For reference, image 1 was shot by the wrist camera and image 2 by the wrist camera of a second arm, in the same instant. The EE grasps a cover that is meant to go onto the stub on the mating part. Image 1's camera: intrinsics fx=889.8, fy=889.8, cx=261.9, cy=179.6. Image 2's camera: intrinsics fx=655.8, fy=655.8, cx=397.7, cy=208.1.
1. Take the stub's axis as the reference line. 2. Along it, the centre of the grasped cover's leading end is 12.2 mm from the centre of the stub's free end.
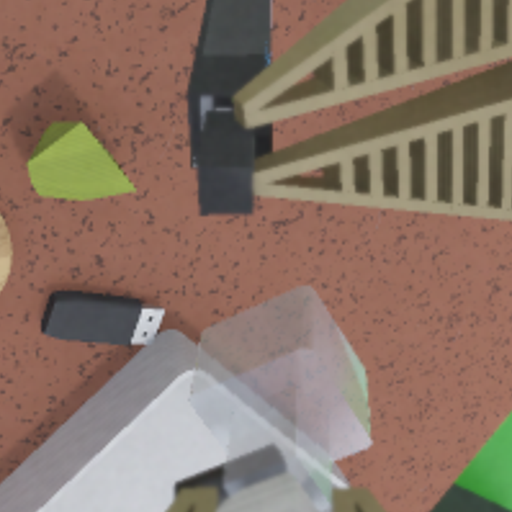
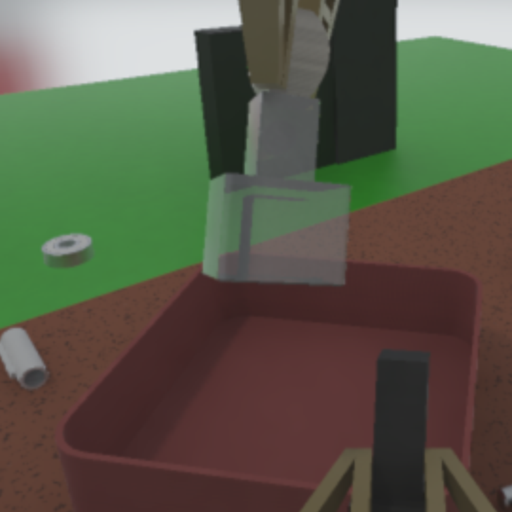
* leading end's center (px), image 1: [284, 352]
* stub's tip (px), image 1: [225, 191]
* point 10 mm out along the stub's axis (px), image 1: [222, 224]
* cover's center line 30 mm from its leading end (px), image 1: [276, 507]
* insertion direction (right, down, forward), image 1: [0.00, -0.45, 0.89]
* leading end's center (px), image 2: [270, 279]
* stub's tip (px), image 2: [404, 355]
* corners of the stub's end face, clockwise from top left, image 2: [382, 348], [430, 351], [428, 362], [376, 358]
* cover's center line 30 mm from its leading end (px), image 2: [285, 89]
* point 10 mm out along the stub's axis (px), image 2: [407, 294]
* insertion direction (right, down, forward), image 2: [-0.05, 1.00, -0.01]
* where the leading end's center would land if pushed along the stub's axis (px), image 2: [266, 358]
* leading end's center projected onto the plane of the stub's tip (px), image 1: [282, 305]
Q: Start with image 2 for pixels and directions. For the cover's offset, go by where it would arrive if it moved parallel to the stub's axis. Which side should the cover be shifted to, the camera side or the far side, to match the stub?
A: The far side, 4.9 mm.
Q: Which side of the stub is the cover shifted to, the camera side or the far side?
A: The camera side, 4.9 mm.
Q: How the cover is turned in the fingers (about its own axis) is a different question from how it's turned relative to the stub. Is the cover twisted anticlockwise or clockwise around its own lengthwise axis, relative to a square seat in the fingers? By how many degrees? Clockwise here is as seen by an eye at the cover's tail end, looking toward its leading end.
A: anticlockwise, 29°
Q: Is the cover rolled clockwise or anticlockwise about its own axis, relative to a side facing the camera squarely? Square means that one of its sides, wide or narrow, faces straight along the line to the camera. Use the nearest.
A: anticlockwise
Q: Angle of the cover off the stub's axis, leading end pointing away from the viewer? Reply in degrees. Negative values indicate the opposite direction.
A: -3
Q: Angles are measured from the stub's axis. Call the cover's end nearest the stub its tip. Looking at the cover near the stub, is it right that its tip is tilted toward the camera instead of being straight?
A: Yes
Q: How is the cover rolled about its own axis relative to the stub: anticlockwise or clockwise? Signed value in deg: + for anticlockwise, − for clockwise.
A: 29
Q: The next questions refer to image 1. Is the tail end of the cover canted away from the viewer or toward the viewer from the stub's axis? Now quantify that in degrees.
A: toward, 1°
